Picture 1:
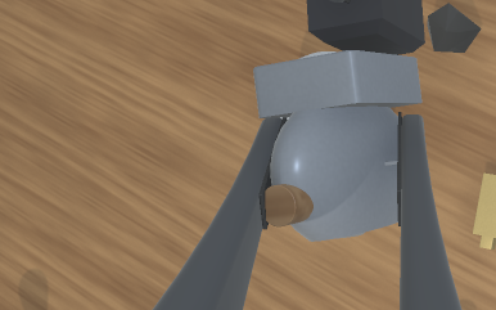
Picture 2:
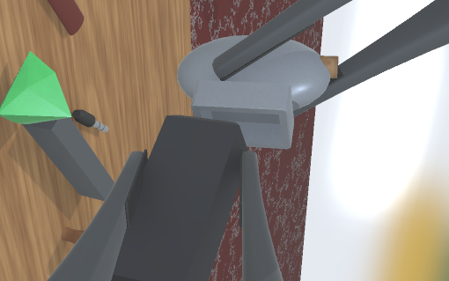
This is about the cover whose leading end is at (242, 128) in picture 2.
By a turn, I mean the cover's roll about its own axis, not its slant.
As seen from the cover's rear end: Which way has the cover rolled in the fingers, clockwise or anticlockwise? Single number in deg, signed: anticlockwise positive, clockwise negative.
24
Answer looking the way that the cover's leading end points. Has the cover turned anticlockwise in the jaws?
Yes
